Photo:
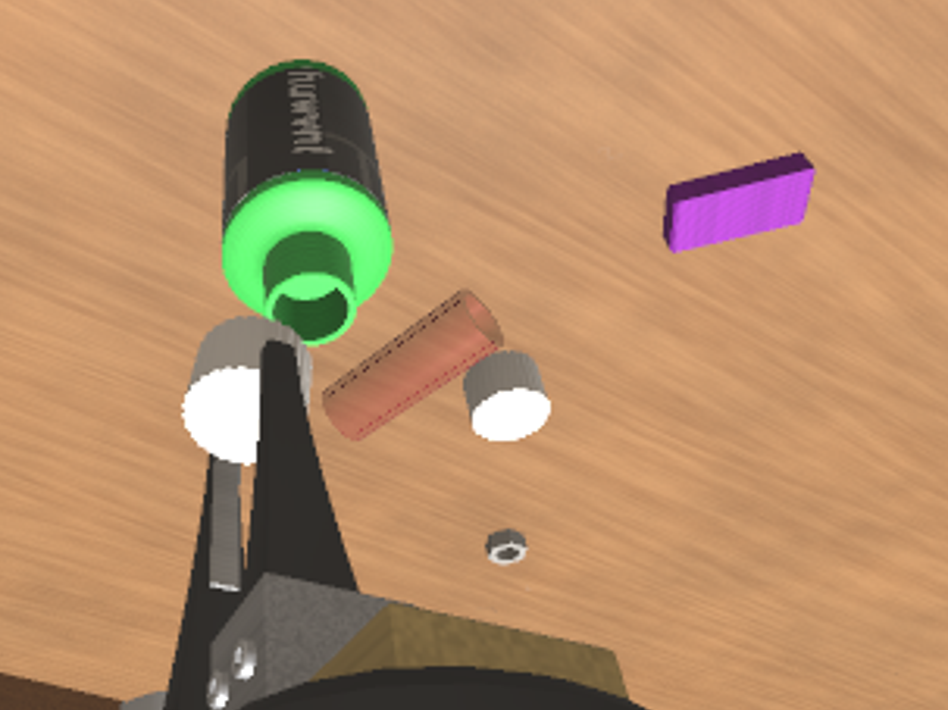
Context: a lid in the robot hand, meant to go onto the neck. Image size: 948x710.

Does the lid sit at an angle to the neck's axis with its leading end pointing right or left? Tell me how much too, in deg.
right, 6°

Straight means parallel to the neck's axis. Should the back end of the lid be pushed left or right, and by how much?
Right, 6°

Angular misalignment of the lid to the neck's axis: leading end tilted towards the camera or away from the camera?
away

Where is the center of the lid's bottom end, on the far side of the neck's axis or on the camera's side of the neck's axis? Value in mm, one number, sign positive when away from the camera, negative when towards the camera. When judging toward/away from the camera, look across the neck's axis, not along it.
10.3
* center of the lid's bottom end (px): (254, 364)
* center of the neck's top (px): (310, 312)
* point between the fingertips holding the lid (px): (249, 397)
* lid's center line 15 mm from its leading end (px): (244, 415)
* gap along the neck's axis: 1.9 mm
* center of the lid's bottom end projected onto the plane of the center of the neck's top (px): (254, 357)
